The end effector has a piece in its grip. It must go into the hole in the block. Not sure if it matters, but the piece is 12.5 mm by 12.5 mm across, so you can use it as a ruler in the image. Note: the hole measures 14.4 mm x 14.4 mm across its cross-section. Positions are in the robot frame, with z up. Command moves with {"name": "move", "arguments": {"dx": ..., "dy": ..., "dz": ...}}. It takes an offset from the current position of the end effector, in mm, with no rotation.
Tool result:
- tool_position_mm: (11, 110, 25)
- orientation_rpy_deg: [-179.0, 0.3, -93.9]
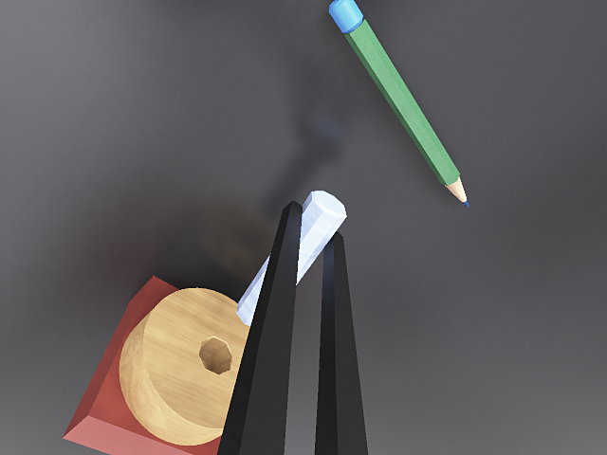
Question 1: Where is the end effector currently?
(11, 110, 25)
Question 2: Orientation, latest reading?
[-179.0, 0.3, -93.9]
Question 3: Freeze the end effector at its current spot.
{"name": "move", "arguments": {"dx": 0, "dy": 0, "dz": 0}}
